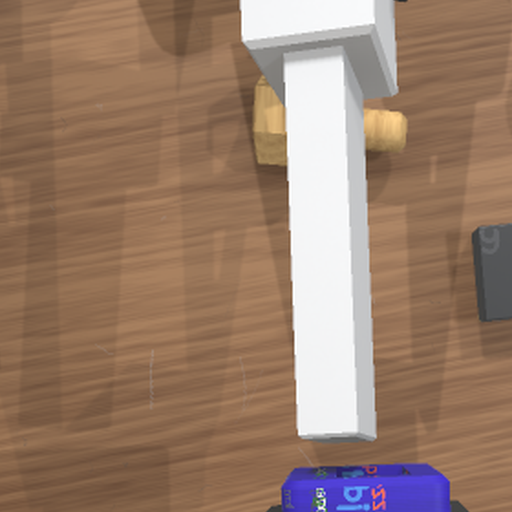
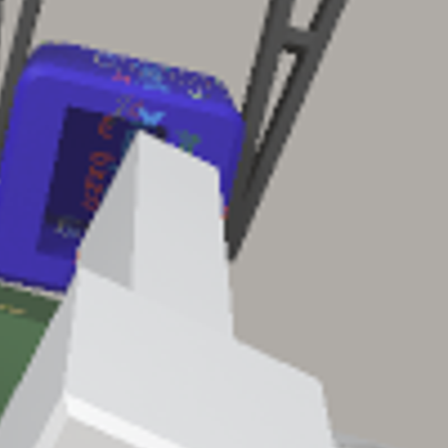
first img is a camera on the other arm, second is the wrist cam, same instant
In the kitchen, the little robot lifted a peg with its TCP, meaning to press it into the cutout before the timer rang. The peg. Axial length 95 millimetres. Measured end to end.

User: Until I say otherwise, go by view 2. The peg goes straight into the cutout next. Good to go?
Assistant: Not yet. Swing the peg's rear end 7 degrees toward the top of the picture, pivoting on its leading end. Twist it 14 degrees anticlockwise, as seen from its rear end. Move the peg 5.5 mm to the left and 1.0 mm toward the top of the picture. Then push it straight in.
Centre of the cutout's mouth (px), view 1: (371, 470)
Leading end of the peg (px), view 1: (339, 440)
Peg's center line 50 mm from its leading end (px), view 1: (328, 162)
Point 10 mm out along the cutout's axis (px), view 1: (369, 415)
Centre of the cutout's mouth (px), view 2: (101, 190)
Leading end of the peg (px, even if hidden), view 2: (147, 207)
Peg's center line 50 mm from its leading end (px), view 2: (143, 361)
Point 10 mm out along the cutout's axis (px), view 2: (101, 205)
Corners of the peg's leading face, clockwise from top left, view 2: (141, 135), (210, 169), (153, 276), (85, 244)
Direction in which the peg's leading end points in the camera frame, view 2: [-0.01, -0.36, 0.93]
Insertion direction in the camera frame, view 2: [-0.04, -0.25, 0.97]
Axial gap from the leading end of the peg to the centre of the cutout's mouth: 5.7 mm
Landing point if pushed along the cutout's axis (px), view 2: (147, 198)
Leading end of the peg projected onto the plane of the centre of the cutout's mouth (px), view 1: (340, 472)
